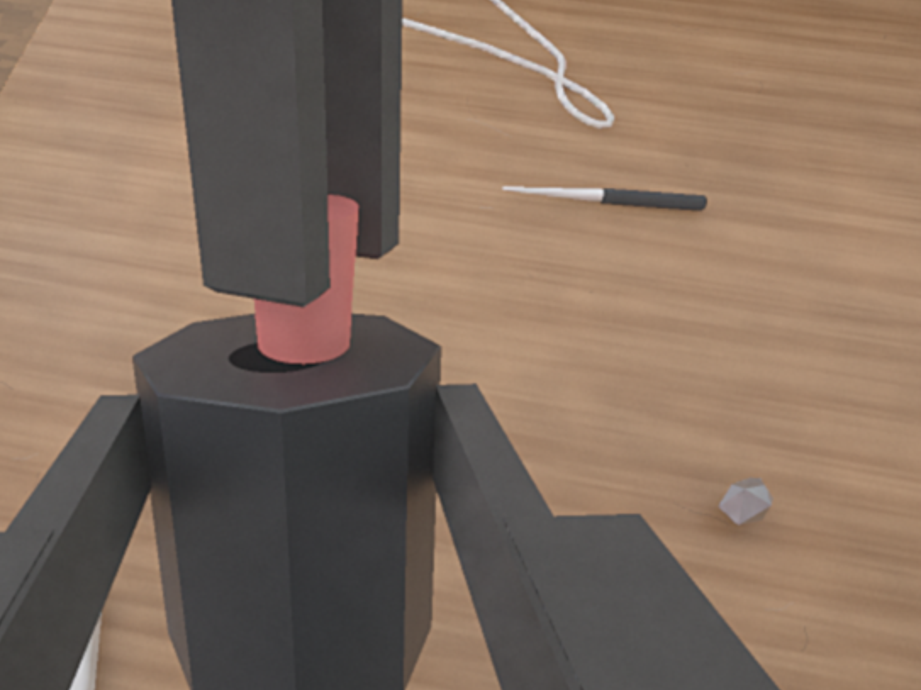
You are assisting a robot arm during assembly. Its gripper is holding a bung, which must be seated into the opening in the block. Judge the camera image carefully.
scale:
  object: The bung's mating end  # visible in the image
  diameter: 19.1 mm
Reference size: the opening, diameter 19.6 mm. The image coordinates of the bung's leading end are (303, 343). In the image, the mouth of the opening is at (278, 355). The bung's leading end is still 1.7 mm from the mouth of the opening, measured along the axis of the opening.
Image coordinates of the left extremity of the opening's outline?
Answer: (228, 357)

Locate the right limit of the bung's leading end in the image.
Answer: (349, 341)

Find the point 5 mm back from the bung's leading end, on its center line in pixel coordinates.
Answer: (303, 319)

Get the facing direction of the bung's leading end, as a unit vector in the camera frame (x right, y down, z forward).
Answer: [0.02, 0.87, 0.50]

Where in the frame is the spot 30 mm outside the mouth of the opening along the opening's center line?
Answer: (270, 197)

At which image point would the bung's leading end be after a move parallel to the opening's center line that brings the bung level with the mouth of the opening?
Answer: (304, 351)

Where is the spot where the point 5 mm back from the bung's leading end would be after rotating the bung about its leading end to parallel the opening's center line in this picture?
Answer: (302, 318)

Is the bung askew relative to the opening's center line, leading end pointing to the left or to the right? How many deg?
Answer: left, 1 deg

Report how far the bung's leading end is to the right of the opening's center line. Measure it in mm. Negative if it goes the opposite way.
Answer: 5.0

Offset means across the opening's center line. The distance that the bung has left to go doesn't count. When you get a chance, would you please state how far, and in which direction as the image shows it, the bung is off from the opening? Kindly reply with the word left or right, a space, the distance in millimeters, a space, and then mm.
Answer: right 5.0 mm

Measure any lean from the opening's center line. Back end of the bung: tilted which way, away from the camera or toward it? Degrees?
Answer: Toward the camera, 7°

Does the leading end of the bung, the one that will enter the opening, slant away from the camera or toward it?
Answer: away

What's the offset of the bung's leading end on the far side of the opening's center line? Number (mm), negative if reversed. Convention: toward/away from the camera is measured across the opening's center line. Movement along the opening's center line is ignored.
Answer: 1.7

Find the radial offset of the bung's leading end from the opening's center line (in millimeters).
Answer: 5.3 mm
